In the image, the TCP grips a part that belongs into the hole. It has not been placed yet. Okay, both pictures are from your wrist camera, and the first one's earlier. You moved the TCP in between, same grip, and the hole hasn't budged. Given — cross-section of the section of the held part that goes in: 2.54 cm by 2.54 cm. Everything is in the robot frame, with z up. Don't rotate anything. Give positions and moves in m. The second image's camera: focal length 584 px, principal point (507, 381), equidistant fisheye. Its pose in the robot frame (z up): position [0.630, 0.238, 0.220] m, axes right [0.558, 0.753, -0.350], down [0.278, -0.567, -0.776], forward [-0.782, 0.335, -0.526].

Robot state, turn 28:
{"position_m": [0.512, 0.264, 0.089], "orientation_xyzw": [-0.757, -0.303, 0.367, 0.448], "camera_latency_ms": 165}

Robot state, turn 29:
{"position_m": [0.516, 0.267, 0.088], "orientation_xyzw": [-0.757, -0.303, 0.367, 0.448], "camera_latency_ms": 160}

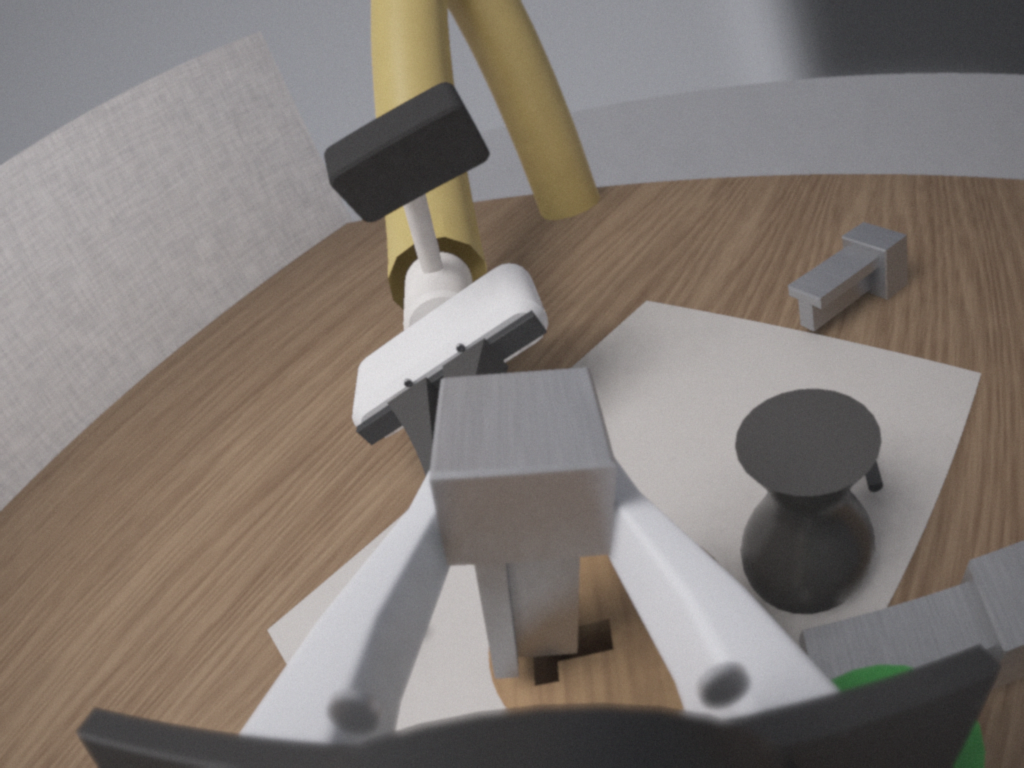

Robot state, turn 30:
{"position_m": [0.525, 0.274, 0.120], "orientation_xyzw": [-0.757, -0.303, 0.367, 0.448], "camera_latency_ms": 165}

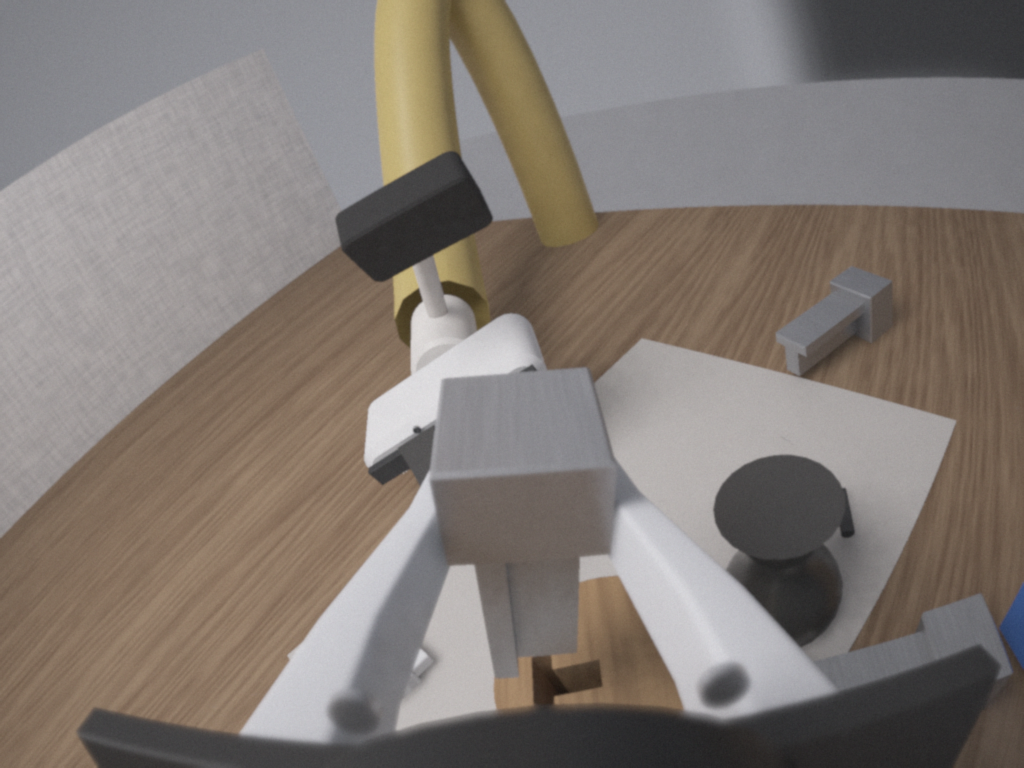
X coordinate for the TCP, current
0.525 m
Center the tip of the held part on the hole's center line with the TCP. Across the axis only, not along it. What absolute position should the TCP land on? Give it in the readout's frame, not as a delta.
[0.521, 0.276, 0.120]
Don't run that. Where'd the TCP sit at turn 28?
[0.512, 0.264, 0.089]
